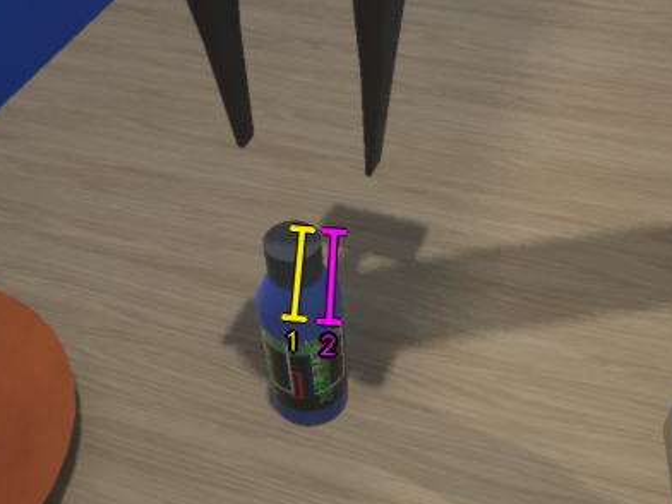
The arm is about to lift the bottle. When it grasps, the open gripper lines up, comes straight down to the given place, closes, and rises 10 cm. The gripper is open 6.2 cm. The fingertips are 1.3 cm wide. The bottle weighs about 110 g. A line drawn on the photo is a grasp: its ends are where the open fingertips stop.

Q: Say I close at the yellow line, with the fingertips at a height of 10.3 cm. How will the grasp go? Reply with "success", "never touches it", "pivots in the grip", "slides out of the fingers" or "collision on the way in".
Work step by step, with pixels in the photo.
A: Open fingertips: (294, 318) and (302, 229)
Way in: clear.
The fingers overlap it by 2.4 cm from their tips.
Width at the pads: 3.0 cm
Once gripped, the pads press on it about 25° from head-on.
Weight: about 110 g
Center of mass: (303, 335), 0.1 cm horizontally from the middle of where it's gripped
The pads can hold that.
Answer: success
